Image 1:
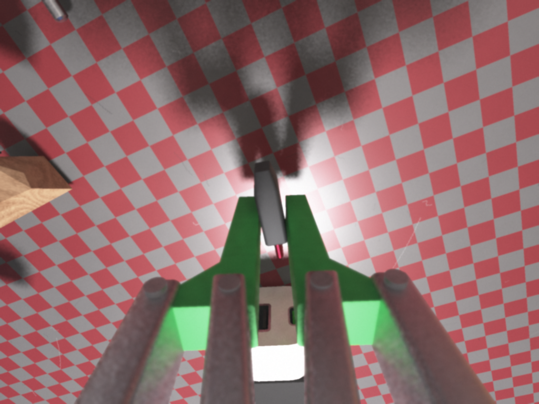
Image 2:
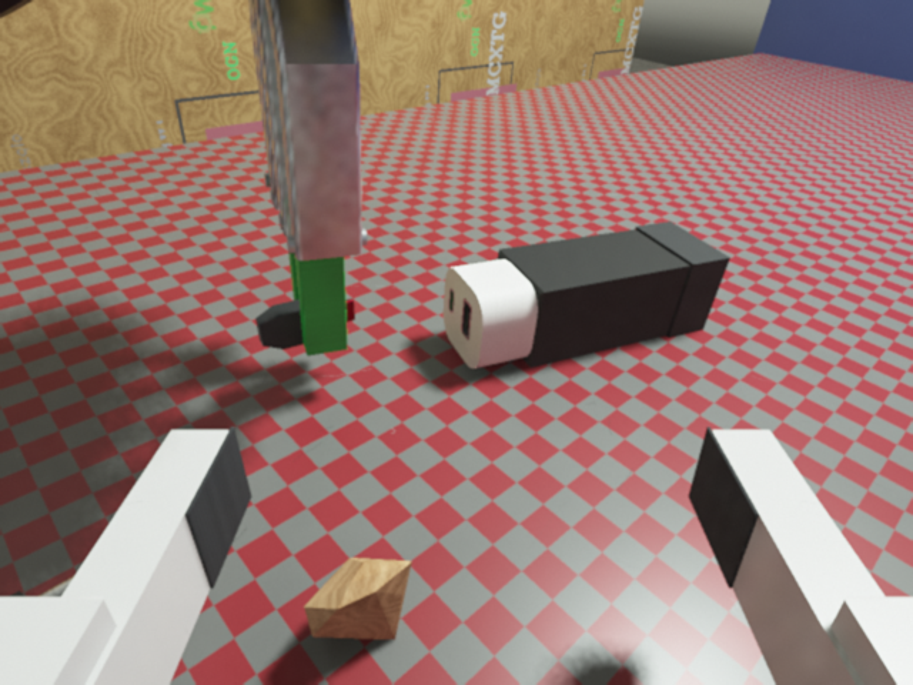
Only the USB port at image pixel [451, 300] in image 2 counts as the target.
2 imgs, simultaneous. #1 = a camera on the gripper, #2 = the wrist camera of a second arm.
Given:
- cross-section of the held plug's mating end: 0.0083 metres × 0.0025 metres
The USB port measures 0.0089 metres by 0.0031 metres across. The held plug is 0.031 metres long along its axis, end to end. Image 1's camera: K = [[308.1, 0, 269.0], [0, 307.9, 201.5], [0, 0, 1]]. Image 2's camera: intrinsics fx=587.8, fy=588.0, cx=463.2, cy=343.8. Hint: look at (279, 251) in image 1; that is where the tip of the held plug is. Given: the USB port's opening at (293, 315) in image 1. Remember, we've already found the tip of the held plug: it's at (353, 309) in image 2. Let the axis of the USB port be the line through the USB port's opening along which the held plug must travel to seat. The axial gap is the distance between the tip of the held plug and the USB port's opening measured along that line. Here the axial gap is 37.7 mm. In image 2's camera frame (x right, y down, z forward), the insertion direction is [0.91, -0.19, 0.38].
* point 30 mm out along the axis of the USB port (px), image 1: (289, 258)
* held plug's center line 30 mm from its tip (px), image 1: (262, 170)
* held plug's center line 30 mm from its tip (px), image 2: (263, 331)
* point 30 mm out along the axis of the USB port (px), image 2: (373, 314)
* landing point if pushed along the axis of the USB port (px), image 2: (455, 291)
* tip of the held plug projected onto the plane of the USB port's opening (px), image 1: (286, 327)

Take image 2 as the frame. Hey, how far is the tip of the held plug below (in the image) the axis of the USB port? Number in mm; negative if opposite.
-3.0

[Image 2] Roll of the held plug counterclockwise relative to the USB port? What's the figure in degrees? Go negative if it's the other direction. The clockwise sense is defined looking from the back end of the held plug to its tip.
1.6

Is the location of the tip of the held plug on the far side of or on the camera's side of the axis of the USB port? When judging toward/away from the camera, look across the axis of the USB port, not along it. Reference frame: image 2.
camera's side

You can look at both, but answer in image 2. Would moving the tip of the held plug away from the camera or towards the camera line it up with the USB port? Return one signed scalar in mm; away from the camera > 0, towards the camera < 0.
5.7

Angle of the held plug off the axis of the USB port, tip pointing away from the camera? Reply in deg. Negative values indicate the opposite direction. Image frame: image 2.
4.3

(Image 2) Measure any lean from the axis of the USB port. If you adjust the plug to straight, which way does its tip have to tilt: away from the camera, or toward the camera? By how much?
Toward the camera, 4.3 degrees

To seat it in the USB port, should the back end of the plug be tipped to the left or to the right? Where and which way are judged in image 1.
right

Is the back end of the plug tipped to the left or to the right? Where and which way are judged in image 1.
left
